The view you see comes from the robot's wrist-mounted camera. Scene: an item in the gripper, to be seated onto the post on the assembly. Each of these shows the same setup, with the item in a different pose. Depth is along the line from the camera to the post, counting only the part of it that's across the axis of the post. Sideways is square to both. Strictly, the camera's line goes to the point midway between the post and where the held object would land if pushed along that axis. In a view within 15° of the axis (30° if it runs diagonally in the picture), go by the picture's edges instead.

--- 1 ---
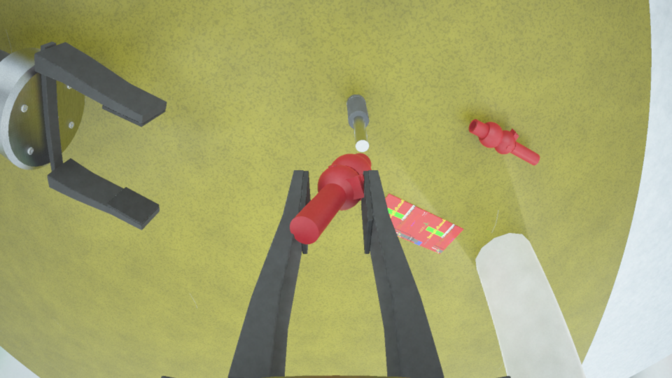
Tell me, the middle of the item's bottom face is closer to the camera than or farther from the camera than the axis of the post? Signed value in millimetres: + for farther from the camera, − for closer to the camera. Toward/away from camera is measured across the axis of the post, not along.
-1.4

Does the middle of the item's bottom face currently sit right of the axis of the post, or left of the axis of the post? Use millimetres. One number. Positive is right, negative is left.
-2.2

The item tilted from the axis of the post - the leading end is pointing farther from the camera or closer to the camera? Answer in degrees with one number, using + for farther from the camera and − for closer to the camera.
+14
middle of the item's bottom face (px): (360, 163)

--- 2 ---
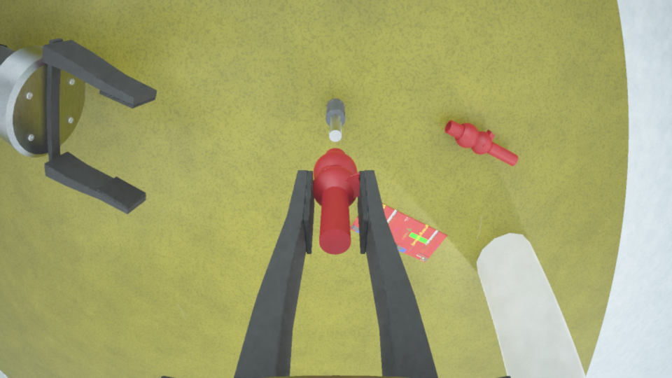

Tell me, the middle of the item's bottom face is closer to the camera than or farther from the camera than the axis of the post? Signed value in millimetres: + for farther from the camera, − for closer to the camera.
0.0

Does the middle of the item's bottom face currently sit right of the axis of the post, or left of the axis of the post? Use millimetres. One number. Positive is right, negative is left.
0.0

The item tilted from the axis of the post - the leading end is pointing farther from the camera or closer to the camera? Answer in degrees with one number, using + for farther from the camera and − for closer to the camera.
0
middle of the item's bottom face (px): (335, 157)

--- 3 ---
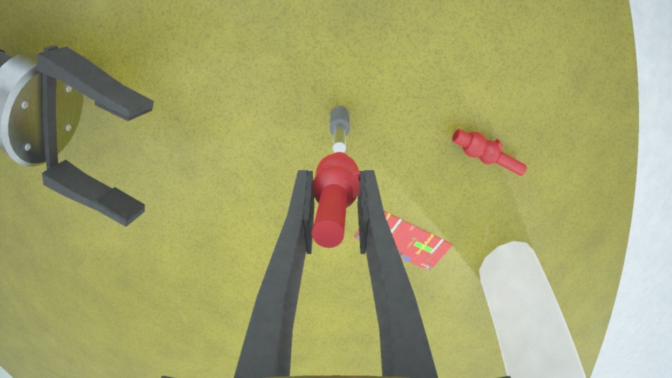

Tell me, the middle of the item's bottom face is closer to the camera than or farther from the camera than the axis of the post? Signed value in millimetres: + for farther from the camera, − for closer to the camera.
-2.1

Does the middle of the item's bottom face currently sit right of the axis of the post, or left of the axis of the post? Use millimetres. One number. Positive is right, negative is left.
+0.3

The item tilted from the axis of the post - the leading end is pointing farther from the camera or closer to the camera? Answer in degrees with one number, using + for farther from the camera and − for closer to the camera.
+5
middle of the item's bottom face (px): (339, 162)

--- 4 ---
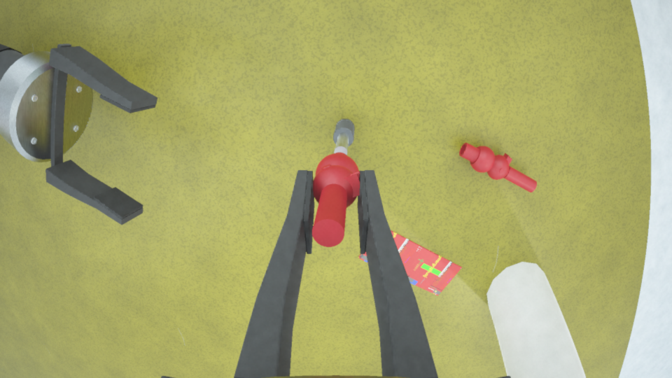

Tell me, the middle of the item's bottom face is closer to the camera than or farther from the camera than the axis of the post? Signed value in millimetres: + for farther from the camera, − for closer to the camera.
-0.1

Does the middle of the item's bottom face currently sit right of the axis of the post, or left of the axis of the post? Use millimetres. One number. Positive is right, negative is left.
+0.2

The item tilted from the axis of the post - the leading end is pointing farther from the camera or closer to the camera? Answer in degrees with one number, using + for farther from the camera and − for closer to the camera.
-1
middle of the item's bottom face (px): (339, 162)

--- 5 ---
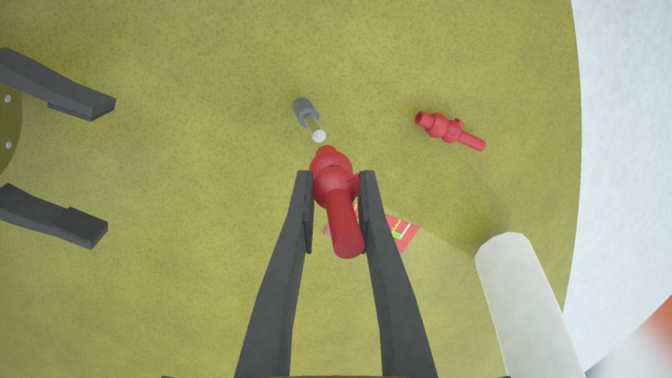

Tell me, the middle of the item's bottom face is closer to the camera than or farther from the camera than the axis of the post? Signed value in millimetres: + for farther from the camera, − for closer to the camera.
+3.7

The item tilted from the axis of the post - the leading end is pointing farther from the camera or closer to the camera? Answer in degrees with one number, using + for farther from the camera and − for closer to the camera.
-1
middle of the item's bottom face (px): (326, 154)

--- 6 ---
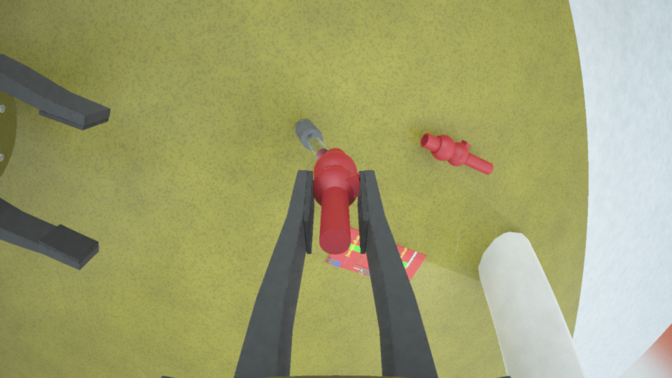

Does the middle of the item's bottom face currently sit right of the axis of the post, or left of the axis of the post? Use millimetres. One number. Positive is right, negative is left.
+5.5

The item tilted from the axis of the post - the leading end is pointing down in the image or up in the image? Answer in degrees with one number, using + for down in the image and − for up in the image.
-6
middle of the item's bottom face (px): (335, 157)

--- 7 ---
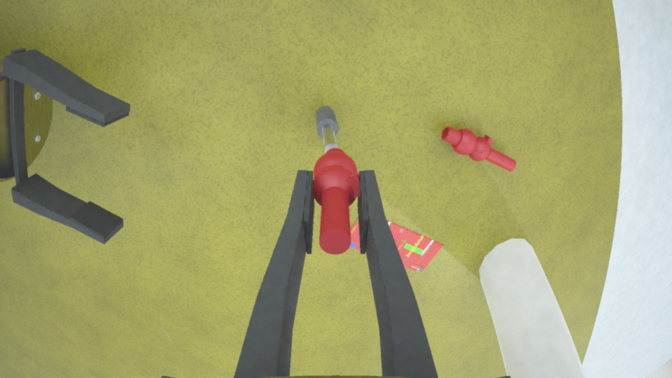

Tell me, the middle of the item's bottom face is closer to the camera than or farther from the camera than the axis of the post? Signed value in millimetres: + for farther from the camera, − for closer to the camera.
-0.1

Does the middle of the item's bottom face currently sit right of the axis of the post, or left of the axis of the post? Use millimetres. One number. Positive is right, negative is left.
+1.3
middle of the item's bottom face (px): (335, 157)

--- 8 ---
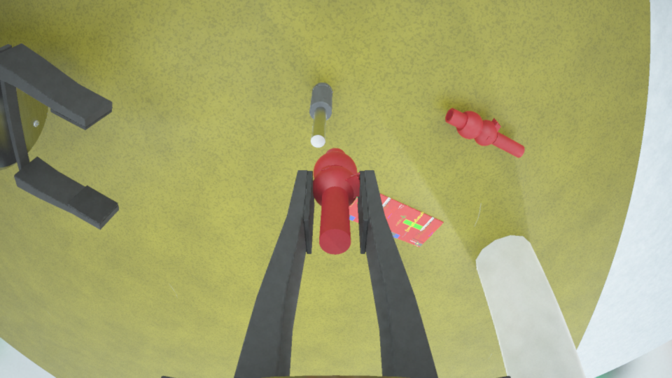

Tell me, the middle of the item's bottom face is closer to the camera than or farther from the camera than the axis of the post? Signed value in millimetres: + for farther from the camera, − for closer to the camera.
+5.2

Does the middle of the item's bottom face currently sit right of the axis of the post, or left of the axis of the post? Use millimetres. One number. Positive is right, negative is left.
+10.1

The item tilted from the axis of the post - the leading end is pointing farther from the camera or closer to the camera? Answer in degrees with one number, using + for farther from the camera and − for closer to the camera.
+10
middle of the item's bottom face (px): (335, 157)
